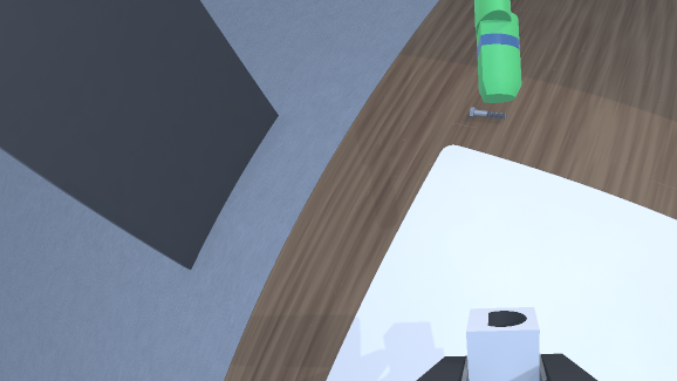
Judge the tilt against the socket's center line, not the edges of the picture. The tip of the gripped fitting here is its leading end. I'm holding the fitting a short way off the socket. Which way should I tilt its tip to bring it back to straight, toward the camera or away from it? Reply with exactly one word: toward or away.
away
